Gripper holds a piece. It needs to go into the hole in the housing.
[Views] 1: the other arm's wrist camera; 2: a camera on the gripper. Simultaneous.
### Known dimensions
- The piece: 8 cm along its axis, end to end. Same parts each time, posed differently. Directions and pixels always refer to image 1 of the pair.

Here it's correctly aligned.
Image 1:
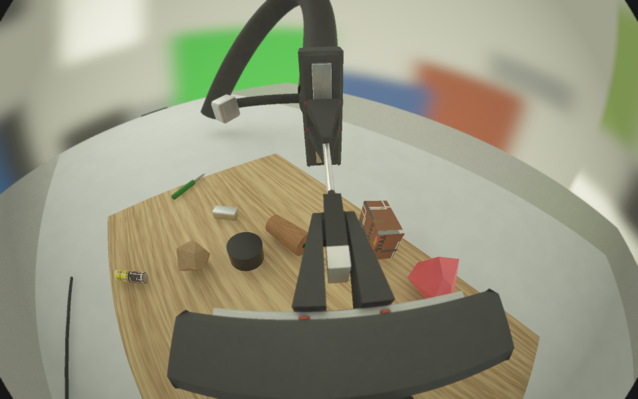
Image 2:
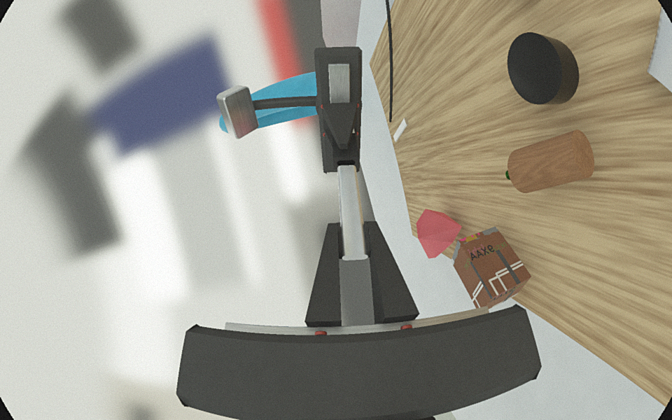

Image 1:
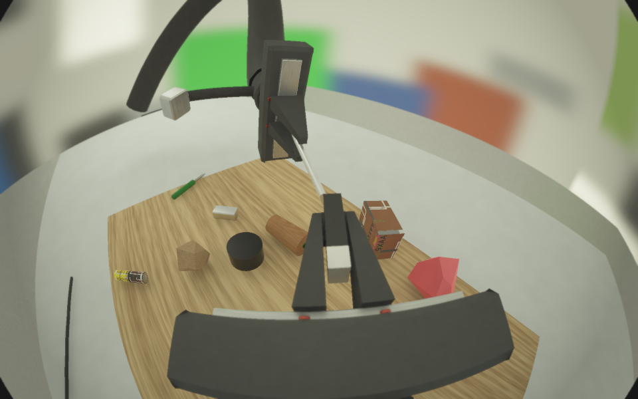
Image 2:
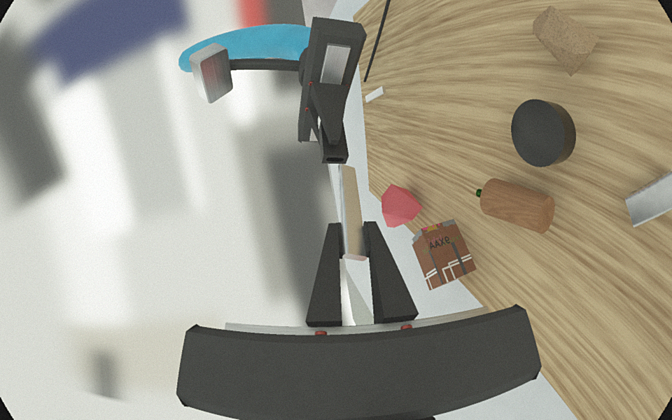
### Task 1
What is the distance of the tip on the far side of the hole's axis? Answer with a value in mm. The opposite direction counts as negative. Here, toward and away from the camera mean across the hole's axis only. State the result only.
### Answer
6.8
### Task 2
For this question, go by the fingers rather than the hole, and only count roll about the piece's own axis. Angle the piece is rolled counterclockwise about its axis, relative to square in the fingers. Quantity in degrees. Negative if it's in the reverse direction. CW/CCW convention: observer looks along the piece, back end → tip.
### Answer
-22
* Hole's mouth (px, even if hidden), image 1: (331, 204)
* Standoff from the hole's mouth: 11.5 mm

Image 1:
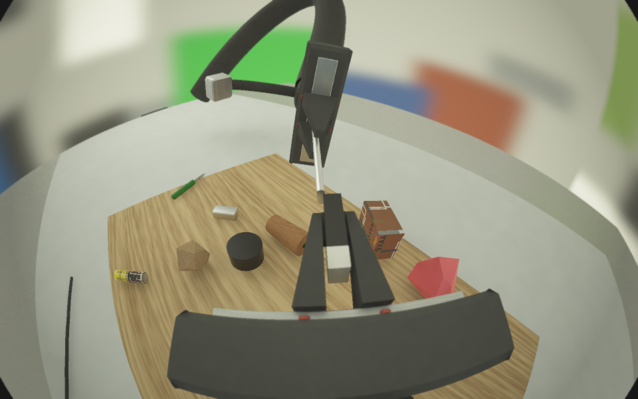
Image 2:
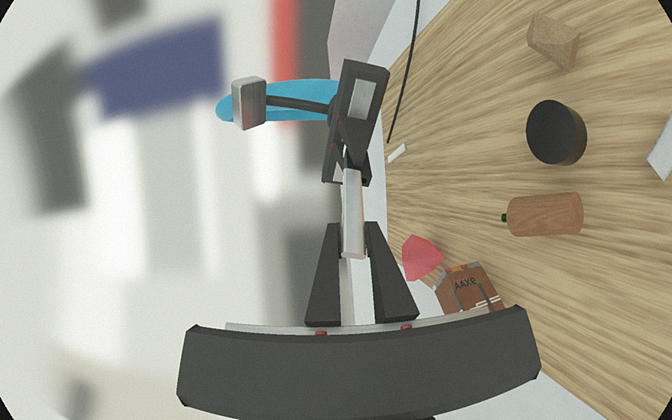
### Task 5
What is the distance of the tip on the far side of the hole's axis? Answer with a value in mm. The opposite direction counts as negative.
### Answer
-7.1
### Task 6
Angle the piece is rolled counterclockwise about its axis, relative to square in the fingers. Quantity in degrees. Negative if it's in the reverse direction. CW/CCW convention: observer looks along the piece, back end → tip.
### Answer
-14
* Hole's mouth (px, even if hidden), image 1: (331, 204)
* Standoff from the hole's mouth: 0.4 mm

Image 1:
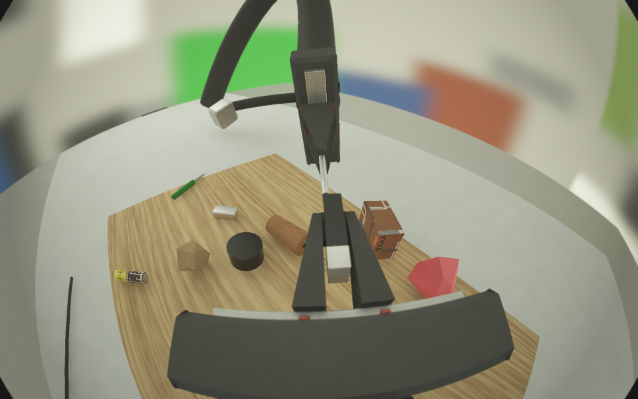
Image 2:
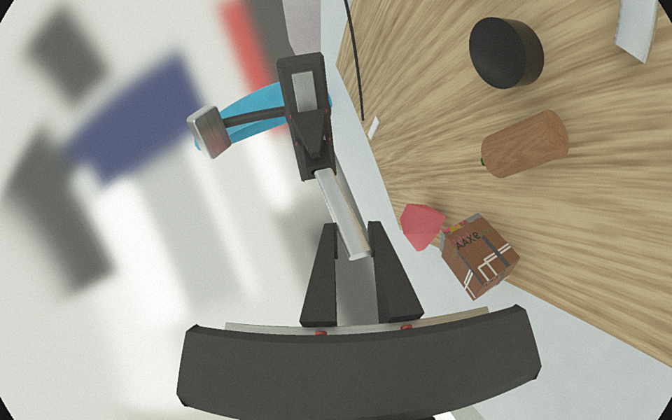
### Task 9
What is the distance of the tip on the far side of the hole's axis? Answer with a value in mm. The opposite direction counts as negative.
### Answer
2.1
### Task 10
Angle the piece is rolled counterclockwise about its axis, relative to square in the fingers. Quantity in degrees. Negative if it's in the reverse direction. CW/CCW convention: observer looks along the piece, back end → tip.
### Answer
0
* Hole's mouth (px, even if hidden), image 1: (331, 204)
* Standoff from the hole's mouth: 5.9 mm

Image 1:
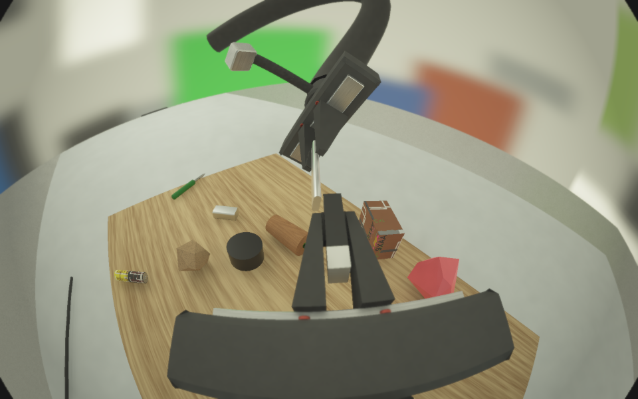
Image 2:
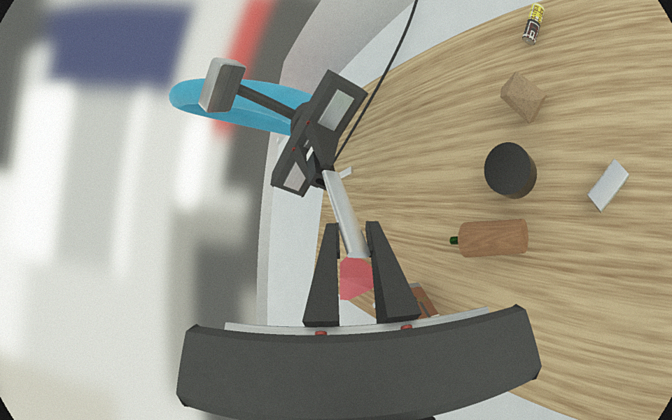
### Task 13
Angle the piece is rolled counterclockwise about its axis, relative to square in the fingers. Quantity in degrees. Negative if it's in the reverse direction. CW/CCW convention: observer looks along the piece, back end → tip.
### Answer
-22
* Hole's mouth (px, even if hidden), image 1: (331, 204)
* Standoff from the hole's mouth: 1.2 mm

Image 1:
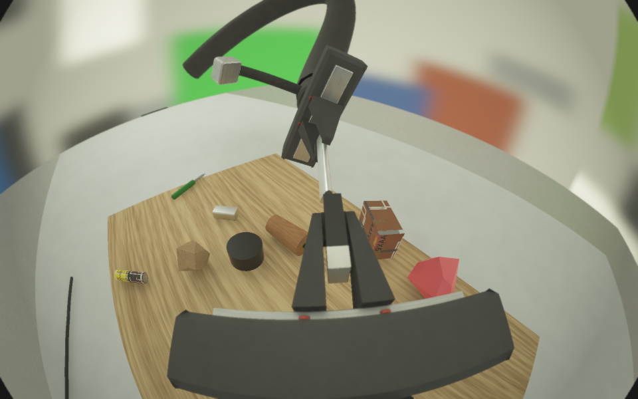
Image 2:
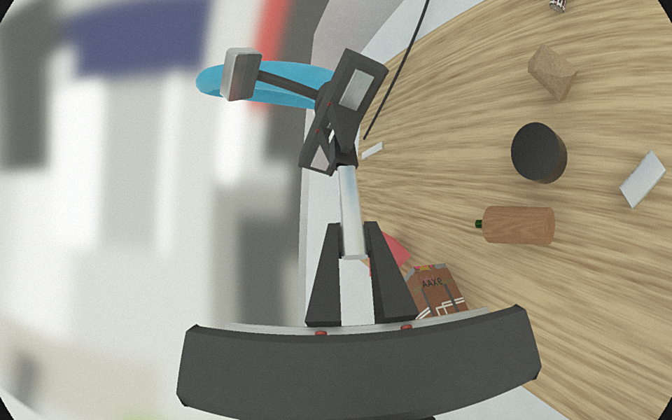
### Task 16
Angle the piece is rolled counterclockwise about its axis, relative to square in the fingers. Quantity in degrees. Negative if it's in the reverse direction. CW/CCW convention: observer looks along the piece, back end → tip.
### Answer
0
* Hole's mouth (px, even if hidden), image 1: (331, 204)
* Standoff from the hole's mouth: 6.6 mm
